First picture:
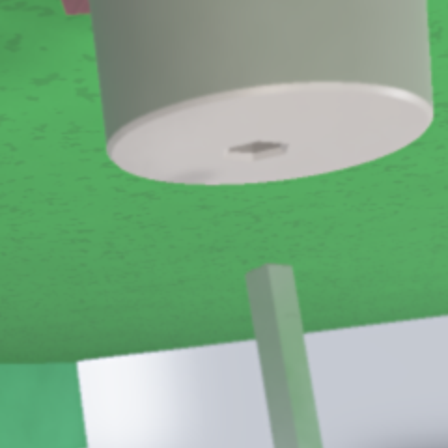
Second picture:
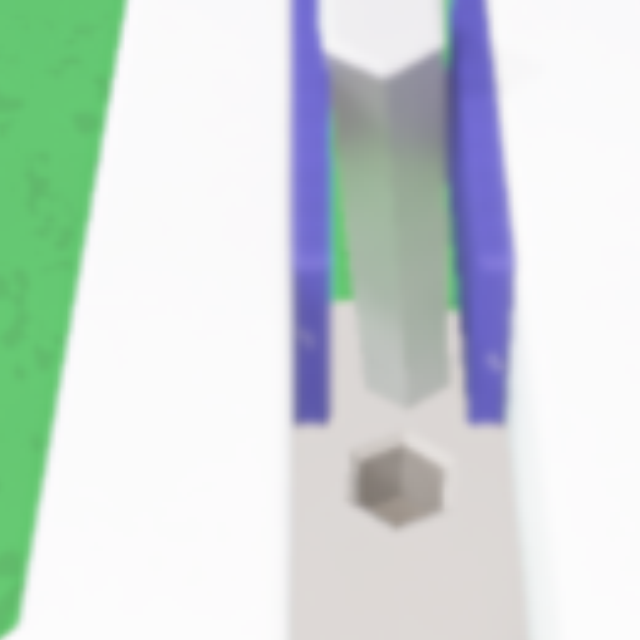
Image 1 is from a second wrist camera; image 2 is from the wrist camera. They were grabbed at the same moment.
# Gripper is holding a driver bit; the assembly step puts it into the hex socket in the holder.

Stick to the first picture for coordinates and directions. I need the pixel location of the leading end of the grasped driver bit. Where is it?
x=268, y=272
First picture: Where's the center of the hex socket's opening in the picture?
x=255, y=151
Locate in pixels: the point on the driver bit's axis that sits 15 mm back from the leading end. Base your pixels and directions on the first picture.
x=286, y=379
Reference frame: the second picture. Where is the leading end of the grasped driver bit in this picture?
x=406, y=366
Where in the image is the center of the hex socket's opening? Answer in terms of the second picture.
x=401, y=479
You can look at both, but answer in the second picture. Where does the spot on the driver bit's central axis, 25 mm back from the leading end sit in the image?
x=398, y=239
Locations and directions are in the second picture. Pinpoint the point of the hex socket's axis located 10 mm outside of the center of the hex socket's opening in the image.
x=406, y=408
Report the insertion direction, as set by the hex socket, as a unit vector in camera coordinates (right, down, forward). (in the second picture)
[-0.01, 0.65, 0.76]
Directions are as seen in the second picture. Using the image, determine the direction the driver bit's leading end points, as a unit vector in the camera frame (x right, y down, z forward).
[0.06, 0.41, 0.91]
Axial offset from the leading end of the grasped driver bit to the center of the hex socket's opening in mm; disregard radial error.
15.5 mm
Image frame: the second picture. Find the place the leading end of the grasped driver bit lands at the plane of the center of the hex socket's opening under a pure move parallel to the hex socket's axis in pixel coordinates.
x=398, y=479
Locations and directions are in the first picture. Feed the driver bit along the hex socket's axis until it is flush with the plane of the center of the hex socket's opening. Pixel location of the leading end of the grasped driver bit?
x=257, y=151
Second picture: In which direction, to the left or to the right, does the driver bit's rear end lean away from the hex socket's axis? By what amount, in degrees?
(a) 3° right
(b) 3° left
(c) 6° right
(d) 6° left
b
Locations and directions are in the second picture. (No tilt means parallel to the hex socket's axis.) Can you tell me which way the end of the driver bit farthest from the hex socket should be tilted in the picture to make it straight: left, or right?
Right
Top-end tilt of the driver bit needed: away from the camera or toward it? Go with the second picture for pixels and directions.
The top end needs tilting 17° away from the camera.
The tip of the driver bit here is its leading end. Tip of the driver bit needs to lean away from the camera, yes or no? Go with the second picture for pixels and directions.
No
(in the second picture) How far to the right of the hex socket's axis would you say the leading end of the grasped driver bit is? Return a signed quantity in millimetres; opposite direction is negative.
-0.2
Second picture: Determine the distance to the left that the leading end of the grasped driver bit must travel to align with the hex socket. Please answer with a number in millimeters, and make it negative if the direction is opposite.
-0.2
